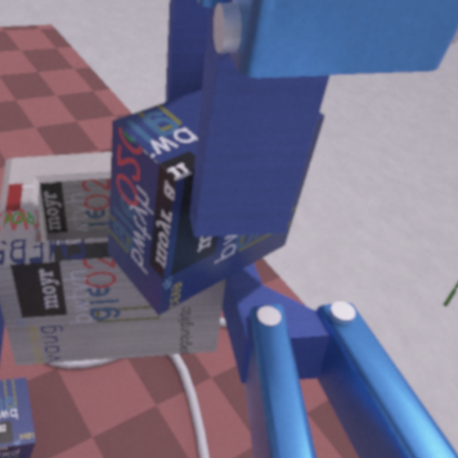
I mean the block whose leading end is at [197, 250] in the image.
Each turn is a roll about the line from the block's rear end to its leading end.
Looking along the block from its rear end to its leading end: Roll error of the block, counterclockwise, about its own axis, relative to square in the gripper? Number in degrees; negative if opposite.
30

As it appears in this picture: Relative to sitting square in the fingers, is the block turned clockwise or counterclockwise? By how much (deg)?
counterclockwise, 30 degrees

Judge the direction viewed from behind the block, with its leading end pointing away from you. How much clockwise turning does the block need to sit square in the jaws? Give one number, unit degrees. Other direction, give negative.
30
